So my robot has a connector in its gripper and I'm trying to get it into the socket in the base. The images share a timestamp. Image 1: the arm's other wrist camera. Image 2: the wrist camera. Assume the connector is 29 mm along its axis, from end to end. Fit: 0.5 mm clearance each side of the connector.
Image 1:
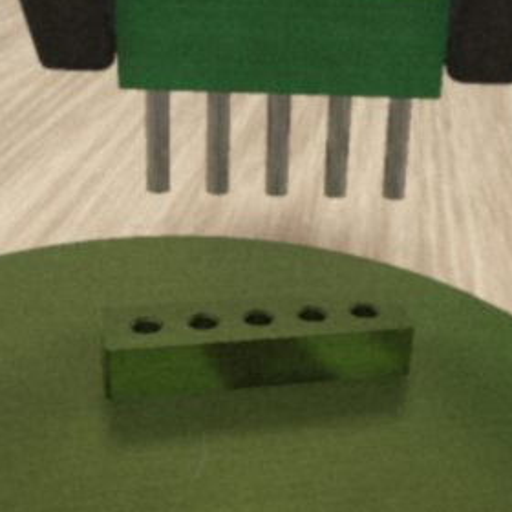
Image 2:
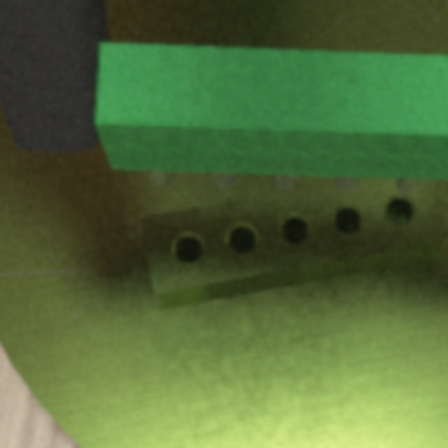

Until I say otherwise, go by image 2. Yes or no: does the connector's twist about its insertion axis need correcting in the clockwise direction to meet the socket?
No
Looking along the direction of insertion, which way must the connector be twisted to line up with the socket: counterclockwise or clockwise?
counterclockwise
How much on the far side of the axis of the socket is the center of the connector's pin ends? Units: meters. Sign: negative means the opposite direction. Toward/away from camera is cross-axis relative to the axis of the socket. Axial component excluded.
-0.0005
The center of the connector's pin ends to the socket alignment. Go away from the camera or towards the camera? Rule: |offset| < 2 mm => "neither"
neither
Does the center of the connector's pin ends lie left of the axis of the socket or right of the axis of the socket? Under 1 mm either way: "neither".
left
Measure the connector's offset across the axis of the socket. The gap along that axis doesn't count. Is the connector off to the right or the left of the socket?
It's off to the left.
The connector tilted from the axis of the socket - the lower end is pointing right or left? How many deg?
left, 1°
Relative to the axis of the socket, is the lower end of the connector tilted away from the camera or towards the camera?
away
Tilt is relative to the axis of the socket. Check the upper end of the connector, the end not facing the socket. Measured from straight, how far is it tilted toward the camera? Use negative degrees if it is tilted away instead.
4°
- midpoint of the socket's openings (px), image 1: (258, 317)
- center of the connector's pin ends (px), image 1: (276, 193)
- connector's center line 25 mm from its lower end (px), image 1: (282, 5)
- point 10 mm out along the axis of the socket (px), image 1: (261, 254)
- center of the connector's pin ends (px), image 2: (285, 179)
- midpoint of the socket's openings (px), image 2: (295, 228)
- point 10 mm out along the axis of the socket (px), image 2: (297, 202)
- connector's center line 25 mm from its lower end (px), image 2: (292, 103)
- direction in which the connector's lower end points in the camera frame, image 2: [-0.04, 0.18, 0.98]
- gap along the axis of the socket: 0.0191 m
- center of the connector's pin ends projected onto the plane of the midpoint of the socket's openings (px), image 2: (283, 230)
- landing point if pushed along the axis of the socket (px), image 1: (270, 316)
